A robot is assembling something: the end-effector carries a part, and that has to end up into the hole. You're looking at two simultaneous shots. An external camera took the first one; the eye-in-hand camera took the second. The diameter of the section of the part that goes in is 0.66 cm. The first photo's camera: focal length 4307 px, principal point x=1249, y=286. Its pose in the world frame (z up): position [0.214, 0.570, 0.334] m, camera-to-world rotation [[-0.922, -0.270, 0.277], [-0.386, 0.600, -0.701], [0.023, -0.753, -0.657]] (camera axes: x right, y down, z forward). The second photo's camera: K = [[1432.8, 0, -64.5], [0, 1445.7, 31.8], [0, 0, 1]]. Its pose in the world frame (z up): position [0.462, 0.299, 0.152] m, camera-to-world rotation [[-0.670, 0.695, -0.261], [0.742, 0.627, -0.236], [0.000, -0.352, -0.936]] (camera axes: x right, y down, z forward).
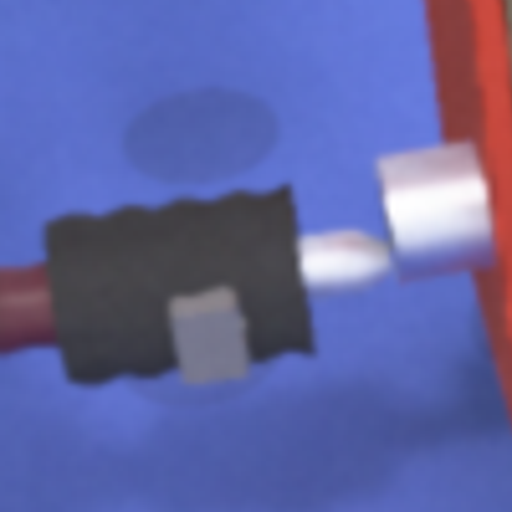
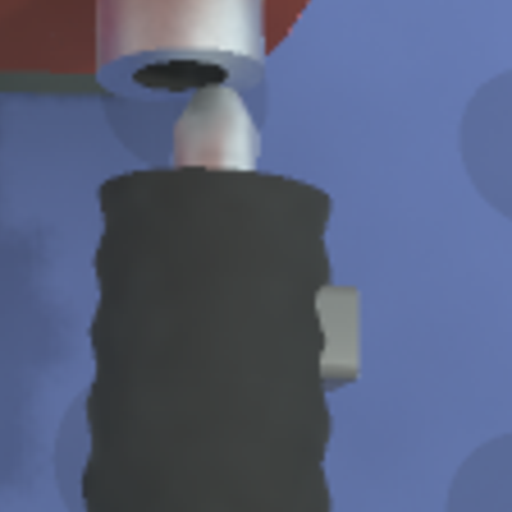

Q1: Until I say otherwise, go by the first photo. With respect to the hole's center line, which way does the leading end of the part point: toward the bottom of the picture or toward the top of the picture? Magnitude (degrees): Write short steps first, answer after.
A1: Leading end at x=389, y=257
30 mm back along its center line: x=91, y=298
If it were straight, that would be at x=93, y=311
The difference has a component of 12.6 px toward the top of the picture
At about 9.86 px/mm, that's 12.6 / 9.86 = 1.3 mm
Its rear end leans asin(1.3 / 30) = 2° that way, so its leading end points toward the bottom of the picture
Answer: 2 degrees down
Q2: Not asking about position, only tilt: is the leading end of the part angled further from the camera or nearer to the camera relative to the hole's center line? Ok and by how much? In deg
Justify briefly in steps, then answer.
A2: If it were straight, the part would be seen about 87° from end-on
It's seen about 90° from end-on
Its rear end leans 90 - 87 = 3° further from the camera, so its leading end points nearer to the camera
Answer: 3 degrees nearer
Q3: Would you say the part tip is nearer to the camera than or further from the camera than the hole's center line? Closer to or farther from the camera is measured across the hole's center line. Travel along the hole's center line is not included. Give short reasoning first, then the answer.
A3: The first photo: leading end at x=389, y=257, hole at x=387, y=220
The second photo: leading end at x=216, y=92, hole at x=180, y=76
Let g be the gap along the axis, d the offset away from the first photo's camera, and s the offset downward in the first photo
s ≈ 3.7 mm
In the first photo it looks 0.5 mm out along the axis: 1.0 g + 0.05 d = 0.5
In the second photo it looks 2.8 mm across the axis (right is positive): -0.86 d + 0.5 s = 2.8
Solving: g = 0.6 mm, d = -1.1 mm
Answer: nearer
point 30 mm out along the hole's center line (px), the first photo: x=92, y=274
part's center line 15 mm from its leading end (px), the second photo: x=210, y=279
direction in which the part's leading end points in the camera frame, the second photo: [0.10, -0.93, 0.35]
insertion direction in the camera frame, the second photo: [0.03, -0.94, 0.35]
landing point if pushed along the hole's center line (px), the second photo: x=216, y=86
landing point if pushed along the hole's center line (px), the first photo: x=395, y=256
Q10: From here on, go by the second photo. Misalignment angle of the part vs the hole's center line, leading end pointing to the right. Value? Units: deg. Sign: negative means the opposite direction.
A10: 4
